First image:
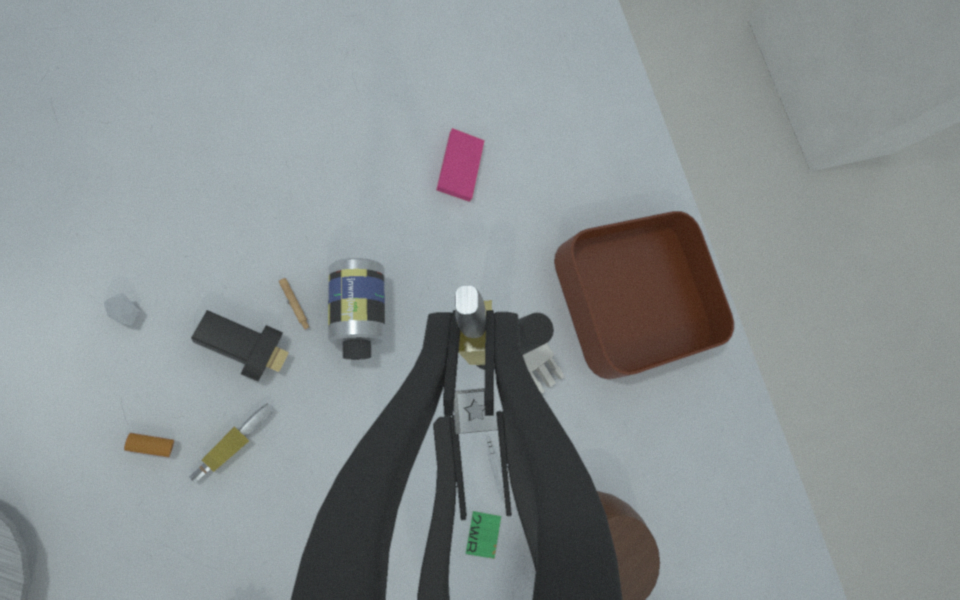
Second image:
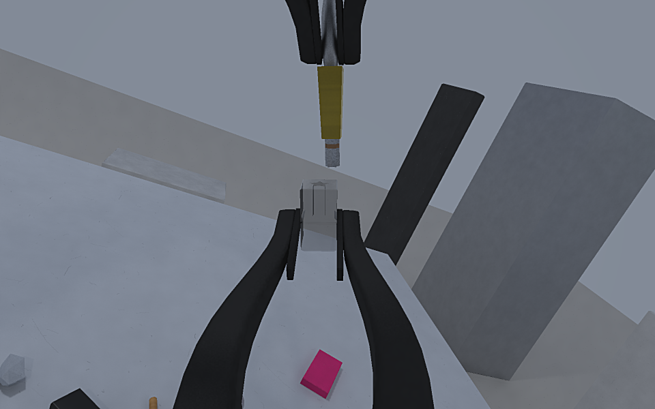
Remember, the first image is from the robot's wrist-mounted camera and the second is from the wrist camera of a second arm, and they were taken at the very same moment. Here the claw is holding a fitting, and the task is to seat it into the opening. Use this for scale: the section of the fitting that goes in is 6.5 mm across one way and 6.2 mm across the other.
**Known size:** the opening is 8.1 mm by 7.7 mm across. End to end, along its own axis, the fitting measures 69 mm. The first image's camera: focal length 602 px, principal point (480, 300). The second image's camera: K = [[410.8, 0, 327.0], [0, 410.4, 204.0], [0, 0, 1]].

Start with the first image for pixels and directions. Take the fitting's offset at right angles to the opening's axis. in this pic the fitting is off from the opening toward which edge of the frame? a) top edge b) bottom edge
a

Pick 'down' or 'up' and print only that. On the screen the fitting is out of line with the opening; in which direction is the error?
up

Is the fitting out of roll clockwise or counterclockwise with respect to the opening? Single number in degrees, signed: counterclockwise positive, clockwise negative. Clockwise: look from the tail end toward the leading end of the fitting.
-4

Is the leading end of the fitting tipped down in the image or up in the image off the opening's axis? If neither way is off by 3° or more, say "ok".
Down
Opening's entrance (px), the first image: (474, 410)
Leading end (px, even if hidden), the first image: (483, 354)
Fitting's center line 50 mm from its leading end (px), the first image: (472, 318)
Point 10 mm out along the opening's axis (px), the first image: (473, 410)
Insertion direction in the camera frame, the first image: [0.03, 0.20, 0.98]
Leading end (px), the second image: (332, 166)
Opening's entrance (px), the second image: (319, 184)
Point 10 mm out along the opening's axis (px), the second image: (319, 160)
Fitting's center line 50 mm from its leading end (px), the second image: (330, 48)
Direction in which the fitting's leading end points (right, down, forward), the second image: [0.02, 0.97, 0.23]
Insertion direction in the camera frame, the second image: [-0.01, 0.95, 0.32]
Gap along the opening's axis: 2.8 mm
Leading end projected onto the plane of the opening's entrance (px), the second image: (332, 172)
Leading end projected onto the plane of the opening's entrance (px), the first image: (484, 355)

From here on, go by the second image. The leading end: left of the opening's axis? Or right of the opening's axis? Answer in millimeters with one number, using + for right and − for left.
5.5

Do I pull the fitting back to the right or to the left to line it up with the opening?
left

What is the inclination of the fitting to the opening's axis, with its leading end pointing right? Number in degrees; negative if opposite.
1
